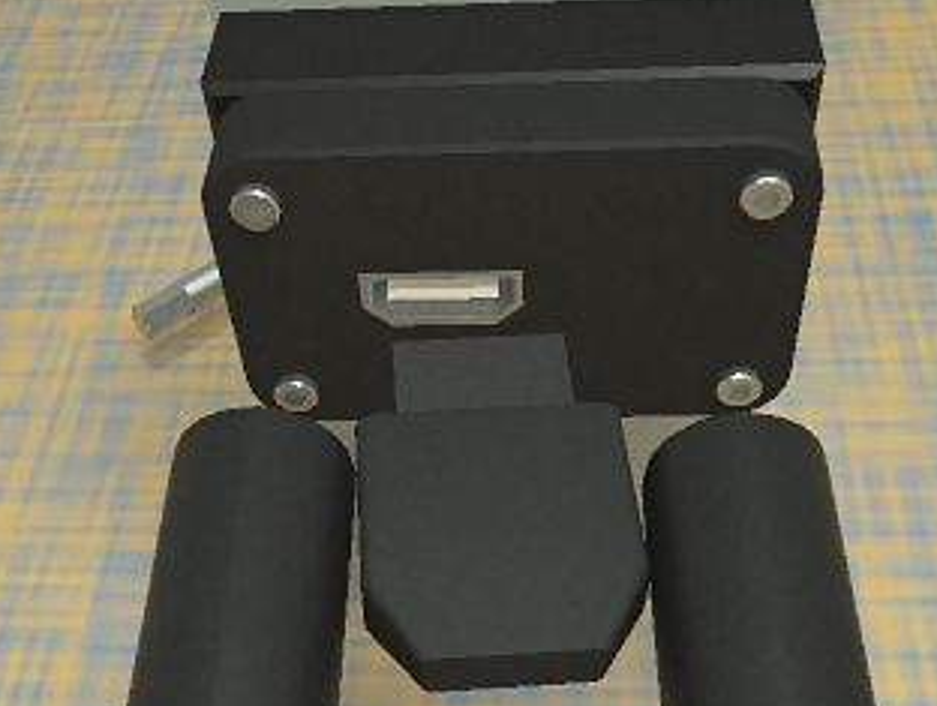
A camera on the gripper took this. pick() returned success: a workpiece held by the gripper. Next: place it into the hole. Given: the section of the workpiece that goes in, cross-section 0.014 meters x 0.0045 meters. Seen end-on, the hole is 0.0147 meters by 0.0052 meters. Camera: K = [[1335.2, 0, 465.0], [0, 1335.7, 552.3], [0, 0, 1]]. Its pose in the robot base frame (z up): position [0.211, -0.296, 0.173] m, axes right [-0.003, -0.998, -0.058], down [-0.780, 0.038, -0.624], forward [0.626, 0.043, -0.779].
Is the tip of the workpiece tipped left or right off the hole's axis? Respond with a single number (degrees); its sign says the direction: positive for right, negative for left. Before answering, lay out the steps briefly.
Tip at (477, 355)
30 mm back along its center line: (512, 660)
If it were straight, that would be at (462, 654)
The difference has a component of 50.7 px right
At about 14.38 px/mm, that's 50.7 / 14.38 = 3.5 mm
Its rear end leans asin(3.5 / 30) = 7° that way, so its tip points left
=> -7

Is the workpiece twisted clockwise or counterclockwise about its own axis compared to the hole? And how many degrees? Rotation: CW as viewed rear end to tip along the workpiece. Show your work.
Across its tip, its midline runs from (393, 359) to (560, 351)
Matched to the hole, that would run from (393, 363) to (561, 347)
So it's rolled about 4° clockwise
=> 4° clockwise

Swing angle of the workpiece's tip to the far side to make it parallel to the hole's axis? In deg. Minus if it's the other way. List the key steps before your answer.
If it were straight, the workpiece would be seen about 43° from end-on
It's seen about 45° from end-on
Its rear end leans 45 - 43 = 2° to the far side, so its tip points to the near side
=> 2

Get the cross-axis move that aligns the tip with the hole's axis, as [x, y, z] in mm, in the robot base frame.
[0.2, 4.9, -12.1]

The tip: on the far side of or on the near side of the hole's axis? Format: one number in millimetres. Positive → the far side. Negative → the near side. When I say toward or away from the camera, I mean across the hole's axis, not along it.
-12.6

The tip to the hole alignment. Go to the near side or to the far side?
Far side

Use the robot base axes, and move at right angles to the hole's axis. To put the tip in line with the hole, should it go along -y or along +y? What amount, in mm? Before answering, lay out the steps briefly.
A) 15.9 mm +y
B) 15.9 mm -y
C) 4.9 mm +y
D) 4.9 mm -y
Move right ≈ -3.5 mm, along [-0.04, -0.99, -0.11]
Move to the far side ≈ 12.6 mm, along [0.00, 0.11, -0.99]
y: -3.5 × -0.99 + 12.6 × 0.11 = 4.9 mm
=> C

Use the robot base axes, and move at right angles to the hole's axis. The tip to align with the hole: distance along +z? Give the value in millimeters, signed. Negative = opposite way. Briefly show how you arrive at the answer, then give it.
Move right ≈ -3.5 mm, along [-0.04, -0.99, -0.11]
Move to the far side ≈ 12.6 mm, along [0.00, 0.11, -0.99]
z: -3.5 × -0.11 + 12.6 × -0.99 = -12.1 mm
=> -12.1

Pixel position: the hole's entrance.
(442, 298)

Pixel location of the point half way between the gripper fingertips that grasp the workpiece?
(499, 464)

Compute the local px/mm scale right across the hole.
10.0

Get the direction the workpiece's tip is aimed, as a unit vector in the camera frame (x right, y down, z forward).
[-0.08, -0.80, 0.60]

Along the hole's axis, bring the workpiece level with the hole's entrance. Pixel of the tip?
(484, 197)
